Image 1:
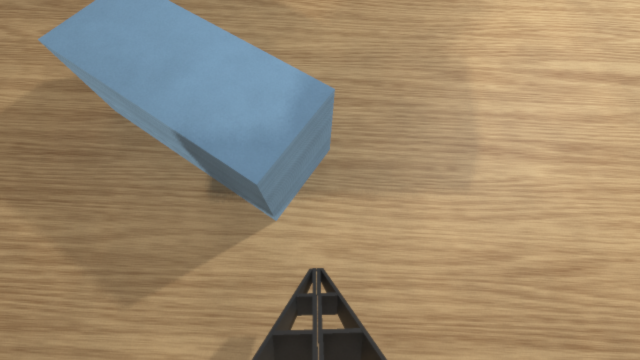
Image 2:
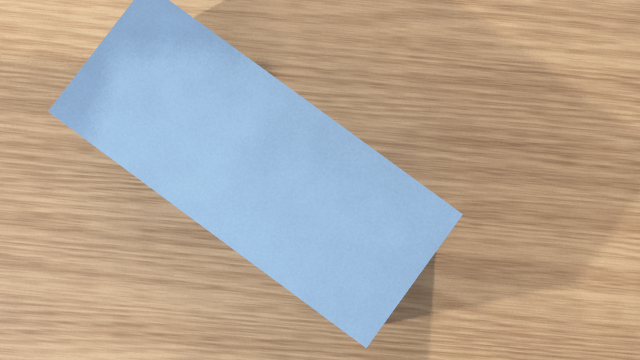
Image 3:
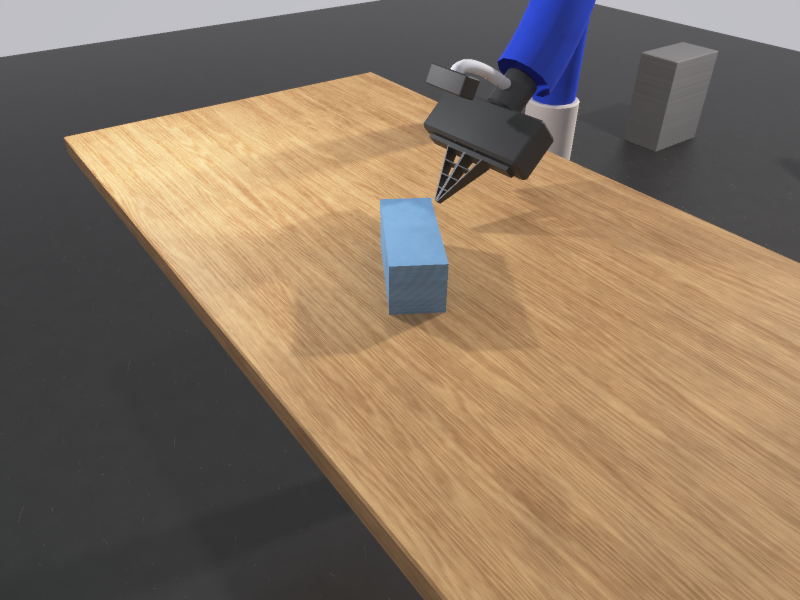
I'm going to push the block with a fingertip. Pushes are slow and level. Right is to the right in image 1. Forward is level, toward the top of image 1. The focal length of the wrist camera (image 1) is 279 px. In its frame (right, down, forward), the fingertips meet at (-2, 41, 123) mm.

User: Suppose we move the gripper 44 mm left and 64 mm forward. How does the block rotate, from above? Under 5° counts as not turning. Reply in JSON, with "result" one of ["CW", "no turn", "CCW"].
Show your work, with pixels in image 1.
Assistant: The push goes from (316, 274) to (233, 145).
In image 1, it goes mostly up.
The center of mass is at (203, 102). Projected to the push's height, it's at (200, 97).
The push's line passes through the center of mass.
Pushing up, through the center of mass, slides it with almost no turn.
Answer: {"result": "no turn"}
